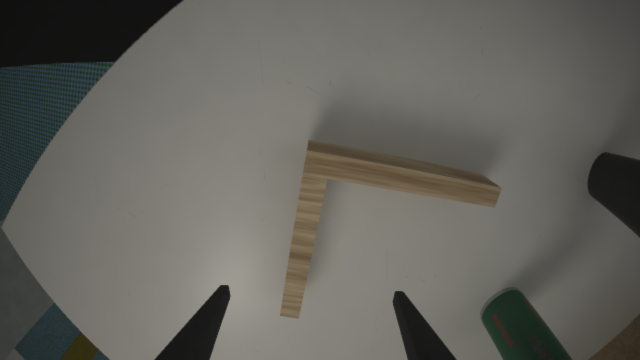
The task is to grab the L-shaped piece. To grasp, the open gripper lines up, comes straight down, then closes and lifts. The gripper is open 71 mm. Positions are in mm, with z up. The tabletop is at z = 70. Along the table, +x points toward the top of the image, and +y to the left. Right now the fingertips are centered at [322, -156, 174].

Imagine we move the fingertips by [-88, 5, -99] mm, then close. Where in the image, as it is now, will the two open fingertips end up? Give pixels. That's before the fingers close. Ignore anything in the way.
[268, 295] and [351, 298]

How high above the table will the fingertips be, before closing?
4 mm

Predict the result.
It's held firmly, and lifts cleanly.
